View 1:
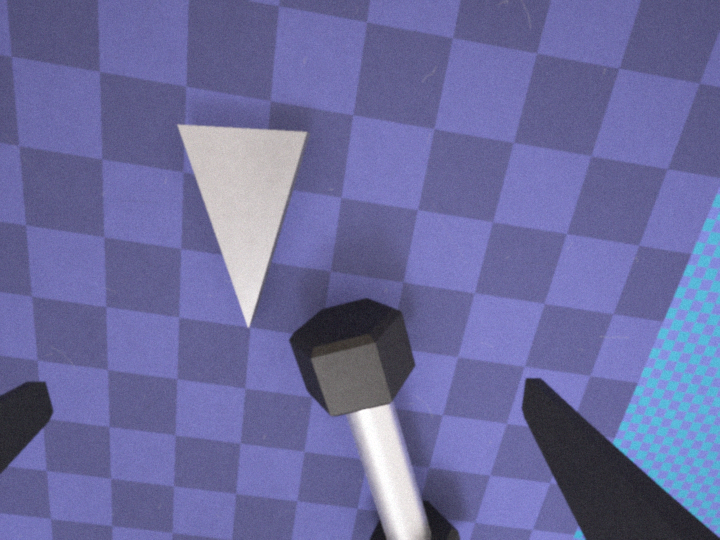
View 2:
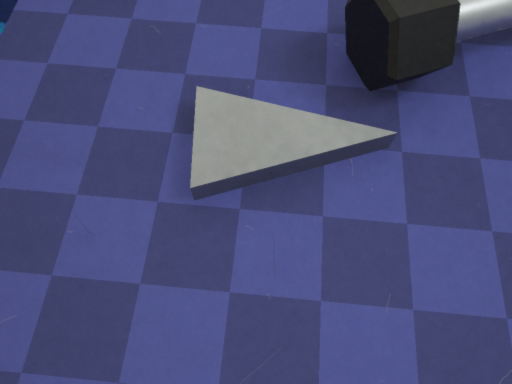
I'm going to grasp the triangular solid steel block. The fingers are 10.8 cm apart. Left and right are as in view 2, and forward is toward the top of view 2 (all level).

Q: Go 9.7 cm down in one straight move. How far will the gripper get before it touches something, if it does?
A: All the way
